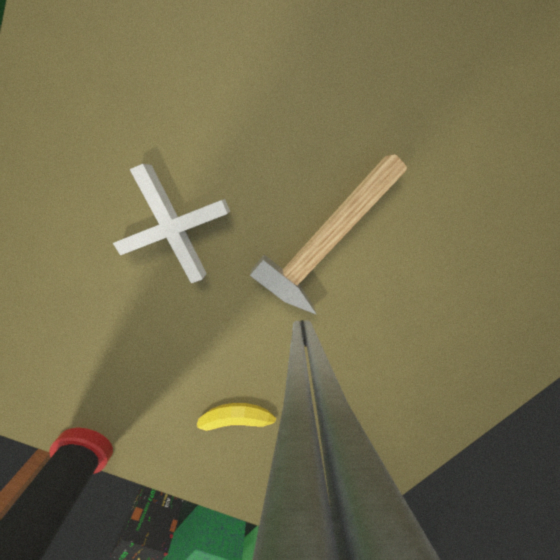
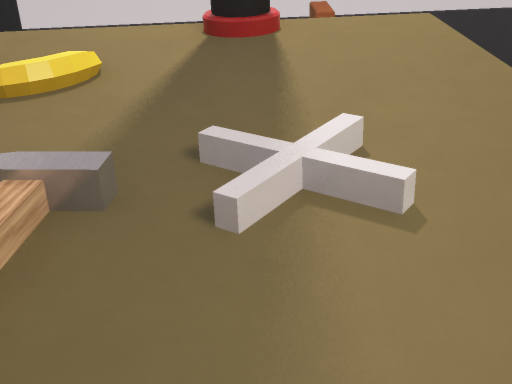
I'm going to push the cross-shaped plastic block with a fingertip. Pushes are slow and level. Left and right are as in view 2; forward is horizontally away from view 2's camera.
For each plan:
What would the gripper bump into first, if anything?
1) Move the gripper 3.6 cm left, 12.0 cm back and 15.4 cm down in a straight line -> Nothing
